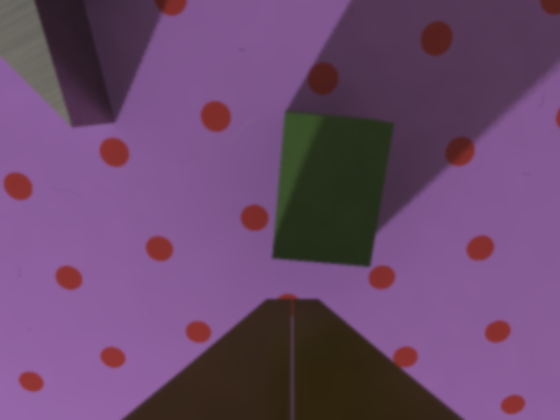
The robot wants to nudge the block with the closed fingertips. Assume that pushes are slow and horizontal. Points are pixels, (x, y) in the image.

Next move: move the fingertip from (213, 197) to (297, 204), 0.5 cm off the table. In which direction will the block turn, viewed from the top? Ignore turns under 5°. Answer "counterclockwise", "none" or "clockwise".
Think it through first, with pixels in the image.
In the image, it goes mostly right.
The center of mass is at (325, 183). Projected to the push's height, it's at (323, 179).
The push's line passes below the center of mass.
Pushing right, below the center of mass, turns it counterclockwise.
Answer: counterclockwise
